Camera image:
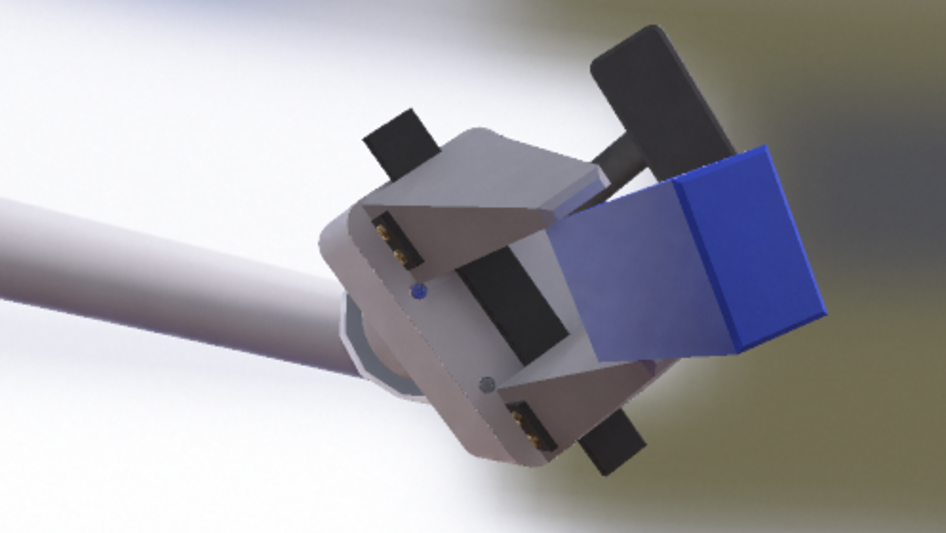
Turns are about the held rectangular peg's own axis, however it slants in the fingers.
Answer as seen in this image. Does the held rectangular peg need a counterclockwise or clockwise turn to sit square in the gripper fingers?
counterclockwise

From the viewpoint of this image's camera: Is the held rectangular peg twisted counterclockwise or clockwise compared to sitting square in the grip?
clockwise

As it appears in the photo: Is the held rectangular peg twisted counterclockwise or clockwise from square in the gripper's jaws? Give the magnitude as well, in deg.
clockwise, 13°
